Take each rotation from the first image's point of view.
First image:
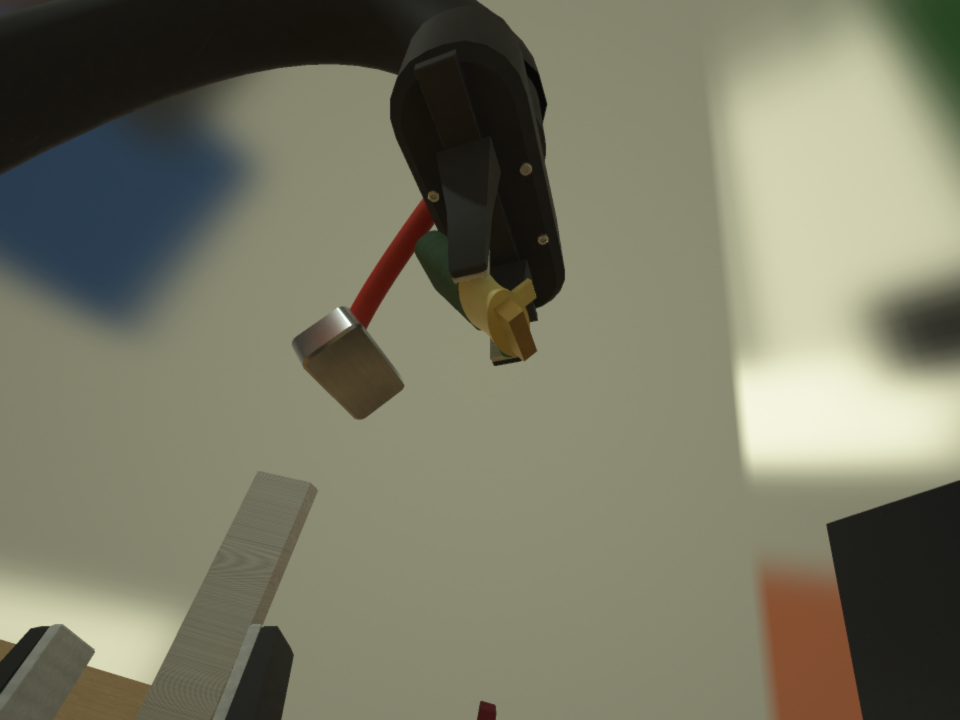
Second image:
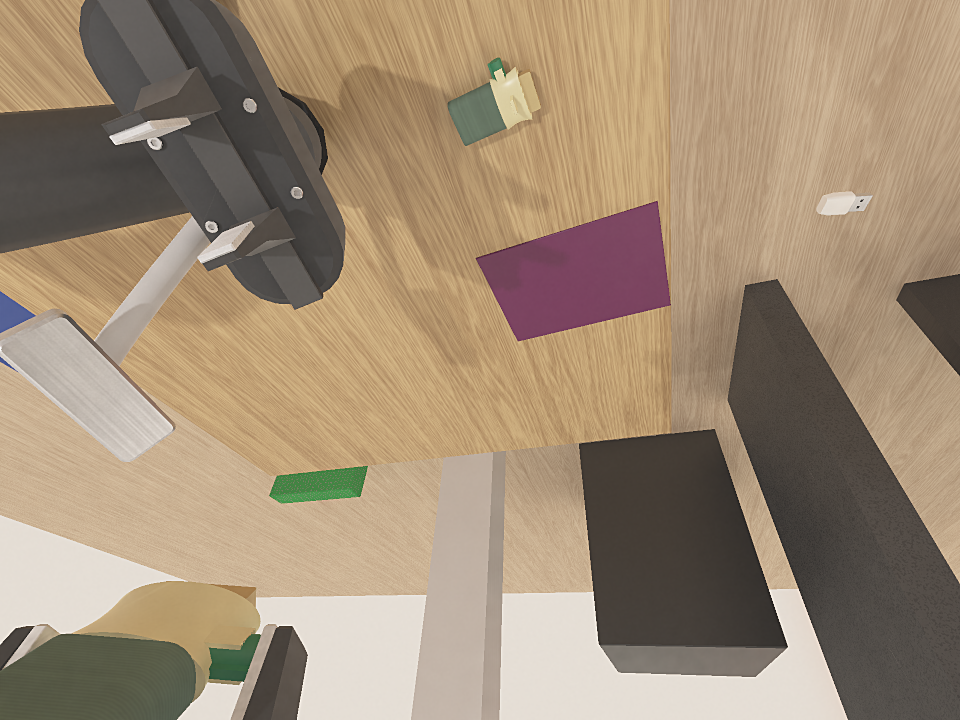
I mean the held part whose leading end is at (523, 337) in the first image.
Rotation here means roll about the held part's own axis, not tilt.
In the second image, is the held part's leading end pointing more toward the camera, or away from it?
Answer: away
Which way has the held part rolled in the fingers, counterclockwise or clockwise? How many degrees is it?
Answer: counterclockwise, 2°
